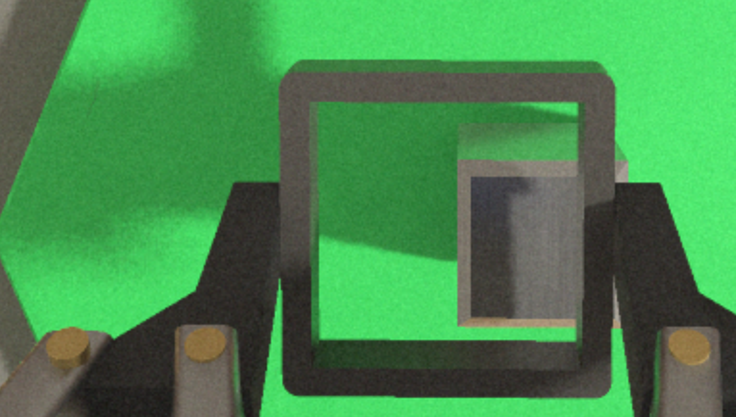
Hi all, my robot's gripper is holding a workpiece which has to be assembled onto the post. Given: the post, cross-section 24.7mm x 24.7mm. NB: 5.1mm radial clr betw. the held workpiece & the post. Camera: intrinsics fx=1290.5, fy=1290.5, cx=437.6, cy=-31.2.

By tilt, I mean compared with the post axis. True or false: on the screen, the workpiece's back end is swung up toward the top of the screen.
False
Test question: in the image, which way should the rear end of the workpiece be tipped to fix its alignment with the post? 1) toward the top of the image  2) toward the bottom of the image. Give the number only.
1
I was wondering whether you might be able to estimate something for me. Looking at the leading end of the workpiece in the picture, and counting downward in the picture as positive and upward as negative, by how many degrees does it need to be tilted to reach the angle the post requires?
+2°
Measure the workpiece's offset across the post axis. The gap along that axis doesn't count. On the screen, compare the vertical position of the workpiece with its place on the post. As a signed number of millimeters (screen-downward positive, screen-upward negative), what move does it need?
+7.4 mm
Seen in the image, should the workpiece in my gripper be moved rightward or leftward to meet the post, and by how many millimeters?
Rightward, 13.6 mm
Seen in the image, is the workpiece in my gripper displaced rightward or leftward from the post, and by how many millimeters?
Leftward, 13.6 mm
